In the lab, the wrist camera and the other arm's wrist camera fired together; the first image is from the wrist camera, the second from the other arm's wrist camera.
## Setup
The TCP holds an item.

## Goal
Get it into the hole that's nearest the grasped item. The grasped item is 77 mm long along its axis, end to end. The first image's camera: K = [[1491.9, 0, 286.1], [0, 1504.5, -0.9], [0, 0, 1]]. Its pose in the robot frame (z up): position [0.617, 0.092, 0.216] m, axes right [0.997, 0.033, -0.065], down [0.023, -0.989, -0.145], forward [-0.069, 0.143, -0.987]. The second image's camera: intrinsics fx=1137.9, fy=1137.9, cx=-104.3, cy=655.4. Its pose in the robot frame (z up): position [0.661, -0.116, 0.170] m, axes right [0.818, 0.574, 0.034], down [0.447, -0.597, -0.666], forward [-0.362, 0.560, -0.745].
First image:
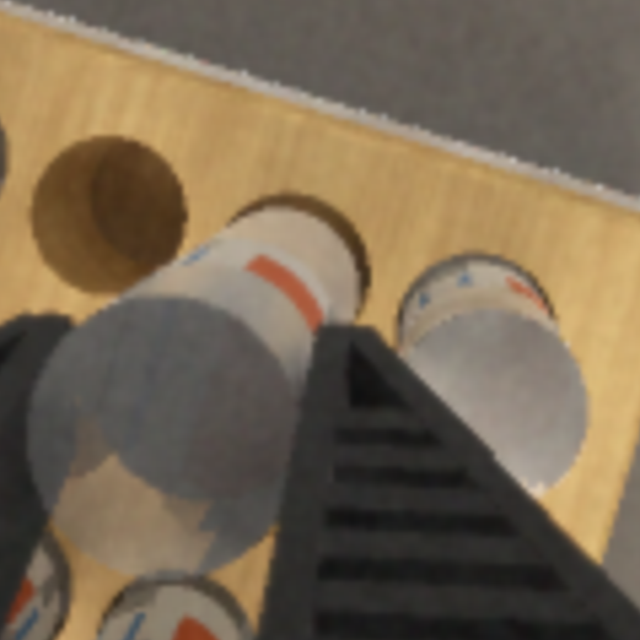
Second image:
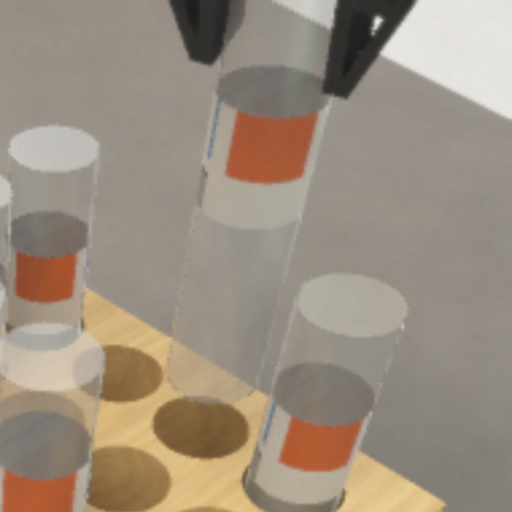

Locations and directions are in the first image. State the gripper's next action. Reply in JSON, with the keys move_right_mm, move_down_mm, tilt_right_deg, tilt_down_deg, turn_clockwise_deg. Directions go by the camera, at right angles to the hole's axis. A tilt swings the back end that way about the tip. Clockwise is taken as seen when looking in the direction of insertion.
{"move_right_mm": 0.0, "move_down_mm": 0.0, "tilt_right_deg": 0, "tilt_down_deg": 0, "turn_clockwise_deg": 0}
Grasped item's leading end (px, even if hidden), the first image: (280,288)
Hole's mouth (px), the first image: (289,274)
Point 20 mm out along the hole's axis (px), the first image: (273,296)
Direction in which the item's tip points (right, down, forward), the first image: [0.10, 0.06, 0.99]
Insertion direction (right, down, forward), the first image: [0.09, 0.06, 0.99]
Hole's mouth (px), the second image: (200,426)
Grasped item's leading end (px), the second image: (211,378)
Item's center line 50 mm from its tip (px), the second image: (263,136)
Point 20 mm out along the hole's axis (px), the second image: (218,347)
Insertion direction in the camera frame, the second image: [0.03, 0.62, 0.78]
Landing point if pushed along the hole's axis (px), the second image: (200,426)
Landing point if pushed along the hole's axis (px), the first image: (289,275)
